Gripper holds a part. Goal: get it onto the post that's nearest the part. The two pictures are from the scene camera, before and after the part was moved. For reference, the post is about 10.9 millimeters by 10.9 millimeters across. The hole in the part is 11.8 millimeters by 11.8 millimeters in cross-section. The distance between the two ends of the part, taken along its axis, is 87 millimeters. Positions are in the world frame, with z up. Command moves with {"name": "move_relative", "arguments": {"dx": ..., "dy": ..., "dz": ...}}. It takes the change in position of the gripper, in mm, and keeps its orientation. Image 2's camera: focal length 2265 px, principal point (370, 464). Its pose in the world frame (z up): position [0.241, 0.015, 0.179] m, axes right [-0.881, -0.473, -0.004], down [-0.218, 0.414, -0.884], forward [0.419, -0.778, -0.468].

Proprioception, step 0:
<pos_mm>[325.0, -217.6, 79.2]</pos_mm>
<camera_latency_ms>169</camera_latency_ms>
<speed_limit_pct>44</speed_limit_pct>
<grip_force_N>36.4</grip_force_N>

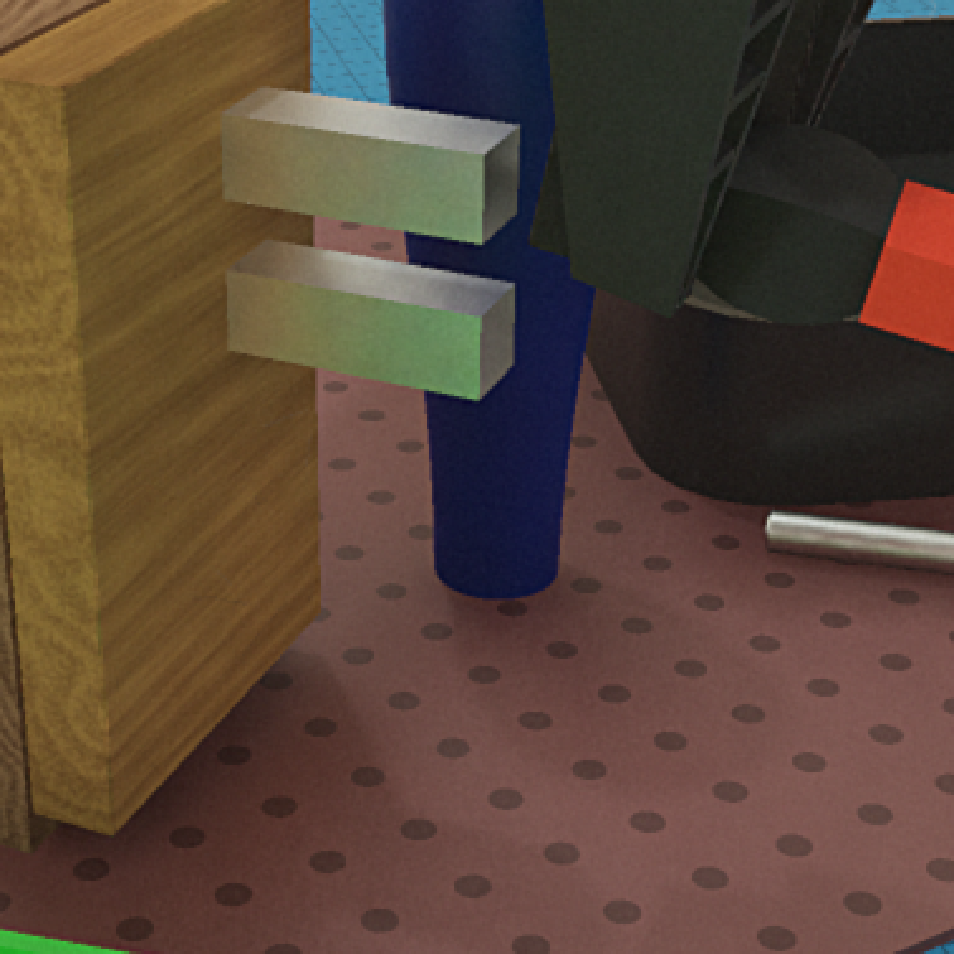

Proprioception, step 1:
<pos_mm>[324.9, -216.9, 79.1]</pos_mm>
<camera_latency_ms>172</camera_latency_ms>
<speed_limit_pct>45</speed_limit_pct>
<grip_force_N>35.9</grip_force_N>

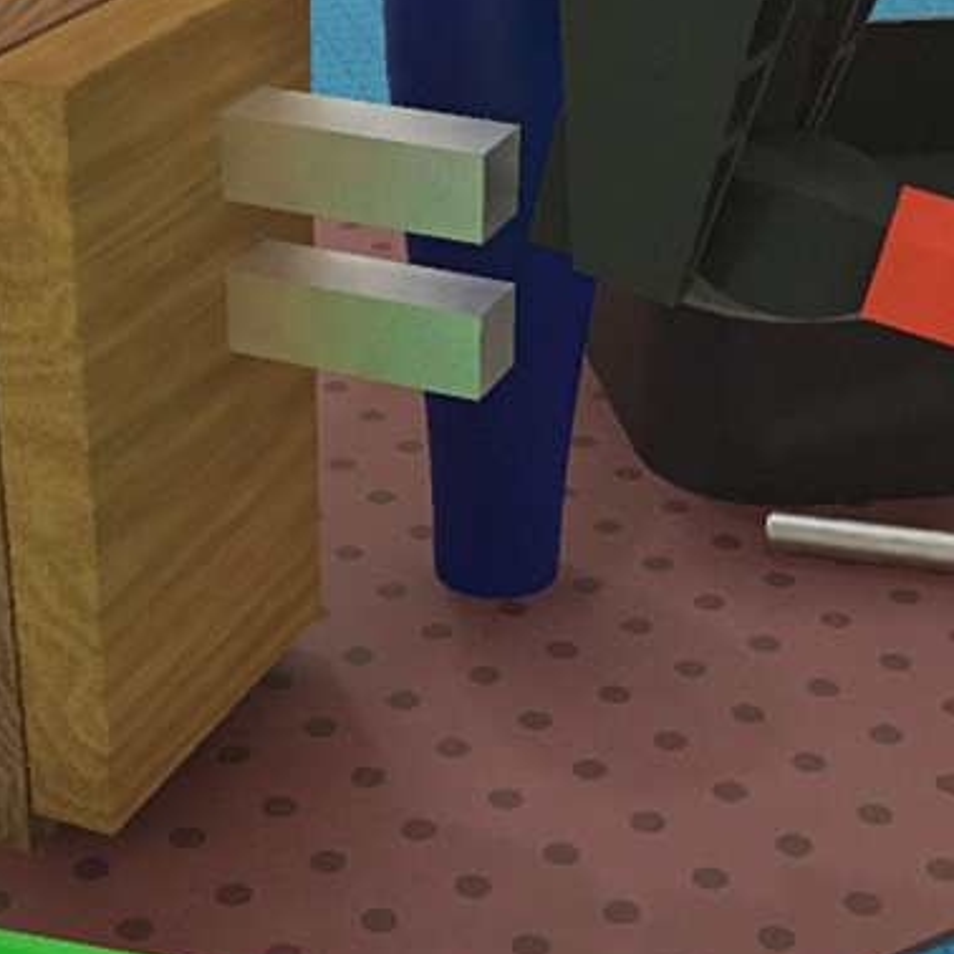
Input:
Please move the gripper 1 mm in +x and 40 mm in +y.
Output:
{"name": "move_relative", "arguments": {"dx": 1.0, "dy": 40.0, "dz": 0.0}}

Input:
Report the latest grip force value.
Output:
35.9 N

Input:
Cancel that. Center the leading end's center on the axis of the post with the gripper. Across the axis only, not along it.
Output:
{"name": "move_relative", "arguments": {"dx": -0.1, "dy": 2.8, "dz": -4.2}}
